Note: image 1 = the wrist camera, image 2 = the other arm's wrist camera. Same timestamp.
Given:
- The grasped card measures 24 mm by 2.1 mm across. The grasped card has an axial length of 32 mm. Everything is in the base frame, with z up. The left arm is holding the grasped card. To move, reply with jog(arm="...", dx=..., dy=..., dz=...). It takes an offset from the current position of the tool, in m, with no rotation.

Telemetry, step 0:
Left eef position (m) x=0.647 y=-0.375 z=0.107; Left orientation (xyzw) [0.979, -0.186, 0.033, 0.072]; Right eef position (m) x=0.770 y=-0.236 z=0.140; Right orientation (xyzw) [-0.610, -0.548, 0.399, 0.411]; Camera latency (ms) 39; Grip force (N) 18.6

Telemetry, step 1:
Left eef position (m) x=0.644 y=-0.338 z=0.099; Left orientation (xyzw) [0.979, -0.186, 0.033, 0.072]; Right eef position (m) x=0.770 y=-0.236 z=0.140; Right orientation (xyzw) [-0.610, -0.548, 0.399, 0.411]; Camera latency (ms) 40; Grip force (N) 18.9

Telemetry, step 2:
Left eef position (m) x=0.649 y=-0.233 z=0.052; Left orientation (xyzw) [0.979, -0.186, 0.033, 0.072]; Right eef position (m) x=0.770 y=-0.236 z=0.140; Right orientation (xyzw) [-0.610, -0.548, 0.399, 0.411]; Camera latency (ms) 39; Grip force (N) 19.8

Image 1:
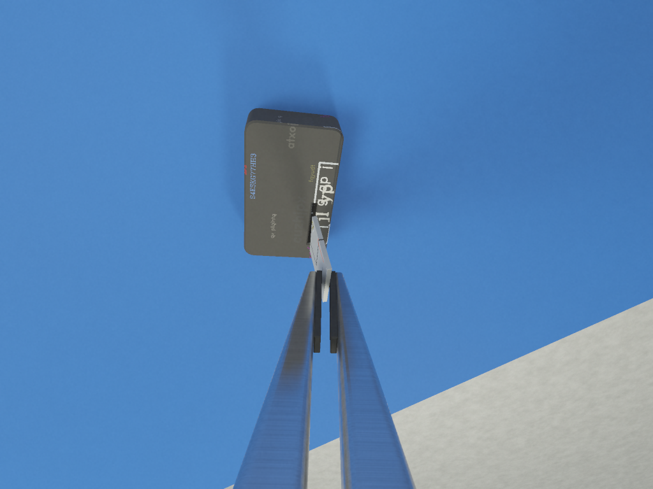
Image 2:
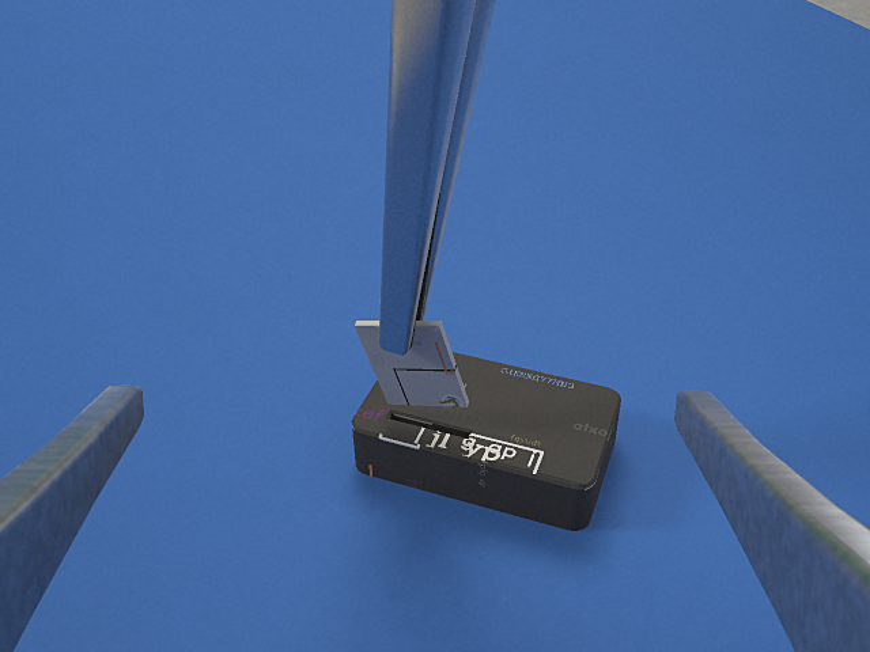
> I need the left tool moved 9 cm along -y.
jog(arm="left", dx=0.000, dy=-0.090, dz=0.000)

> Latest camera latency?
39 ms

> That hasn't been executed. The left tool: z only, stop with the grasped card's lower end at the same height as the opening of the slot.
jog(arm="left", dx=0.000, dy=0.000, dz=-0.008)

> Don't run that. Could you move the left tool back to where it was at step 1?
jog(arm="left", dx=-0.005, dy=-0.105, dz=0.047)
